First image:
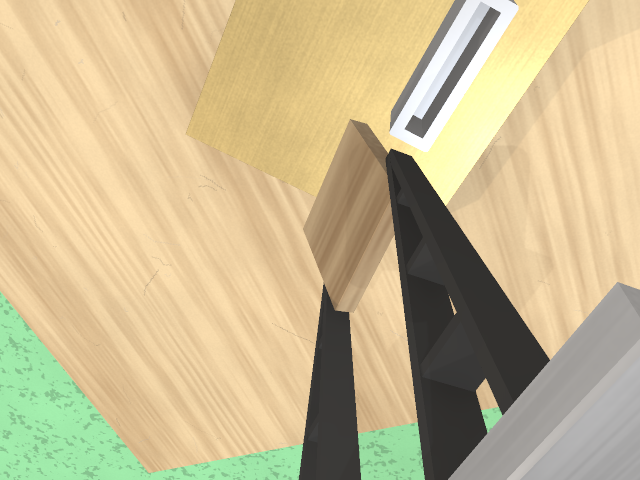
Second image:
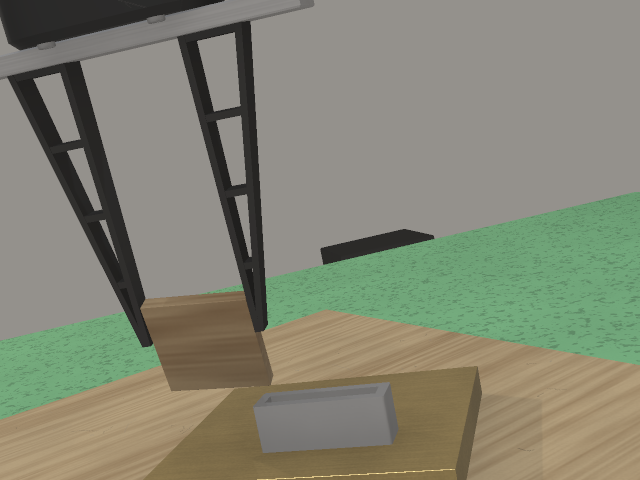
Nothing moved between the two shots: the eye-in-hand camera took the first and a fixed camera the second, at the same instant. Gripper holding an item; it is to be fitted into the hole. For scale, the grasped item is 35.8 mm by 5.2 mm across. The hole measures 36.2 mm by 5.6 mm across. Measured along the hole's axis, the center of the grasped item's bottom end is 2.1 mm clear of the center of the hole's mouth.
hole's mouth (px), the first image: (449,74)
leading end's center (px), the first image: (333,178)
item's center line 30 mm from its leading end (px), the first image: (366,240)
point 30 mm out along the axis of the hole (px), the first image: (458,117)
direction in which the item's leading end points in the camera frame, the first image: [-0.26, -0.58, 0.78]
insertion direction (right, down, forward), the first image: [0.11, -0.53, 0.84]
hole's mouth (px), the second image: (321,394)
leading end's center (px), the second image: (222,383)
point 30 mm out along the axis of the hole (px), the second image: (302,302)
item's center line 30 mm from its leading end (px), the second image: (199,313)
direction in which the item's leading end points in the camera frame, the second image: [0.19, 0.85, 0.49]
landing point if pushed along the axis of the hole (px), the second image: (223,389)
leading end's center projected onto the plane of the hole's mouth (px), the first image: (334,174)
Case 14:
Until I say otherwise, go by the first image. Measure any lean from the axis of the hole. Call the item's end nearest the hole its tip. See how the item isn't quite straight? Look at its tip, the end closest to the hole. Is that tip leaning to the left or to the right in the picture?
Left
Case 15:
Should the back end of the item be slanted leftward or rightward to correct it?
It should be slanted leftward.
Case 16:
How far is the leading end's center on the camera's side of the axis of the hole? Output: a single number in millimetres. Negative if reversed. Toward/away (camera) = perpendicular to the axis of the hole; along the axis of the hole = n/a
-30
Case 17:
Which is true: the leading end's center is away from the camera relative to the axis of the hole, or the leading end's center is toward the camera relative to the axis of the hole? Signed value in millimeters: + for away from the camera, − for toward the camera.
+30
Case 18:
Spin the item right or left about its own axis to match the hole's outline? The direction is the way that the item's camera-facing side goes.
right
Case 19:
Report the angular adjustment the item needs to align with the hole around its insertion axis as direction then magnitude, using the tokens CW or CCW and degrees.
CW 4
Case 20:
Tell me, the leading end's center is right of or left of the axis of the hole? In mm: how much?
left, 29 mm
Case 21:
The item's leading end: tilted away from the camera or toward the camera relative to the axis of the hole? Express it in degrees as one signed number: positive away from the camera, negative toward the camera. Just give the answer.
-4
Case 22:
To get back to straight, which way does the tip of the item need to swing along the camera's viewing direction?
Away from the camera
